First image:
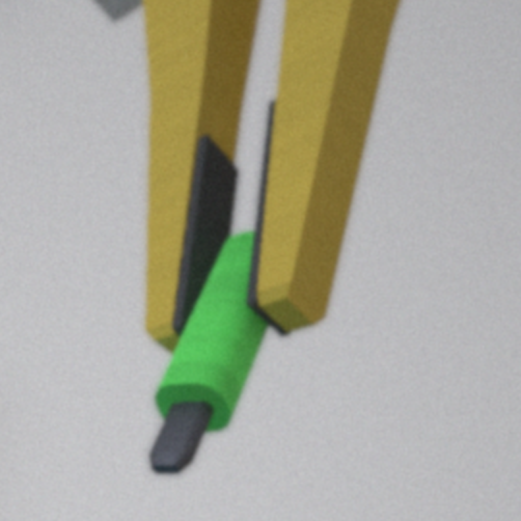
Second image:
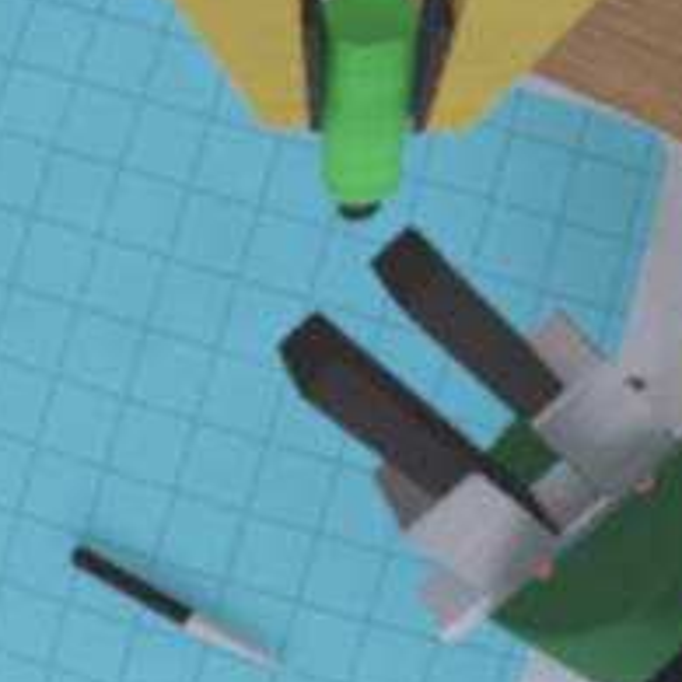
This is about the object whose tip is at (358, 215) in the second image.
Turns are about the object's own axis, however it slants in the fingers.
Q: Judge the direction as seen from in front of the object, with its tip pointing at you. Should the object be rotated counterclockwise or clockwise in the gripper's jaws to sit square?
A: counterclockwise
